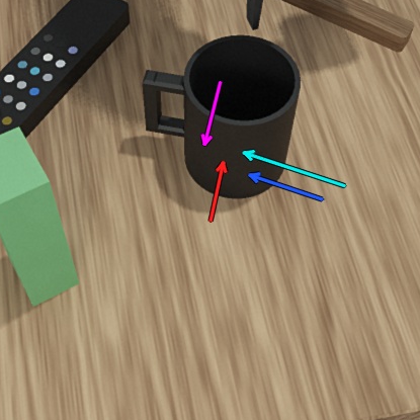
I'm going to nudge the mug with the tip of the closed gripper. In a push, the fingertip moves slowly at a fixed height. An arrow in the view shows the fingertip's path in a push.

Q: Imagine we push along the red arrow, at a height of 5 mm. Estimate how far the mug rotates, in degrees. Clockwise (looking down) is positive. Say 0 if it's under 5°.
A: 0
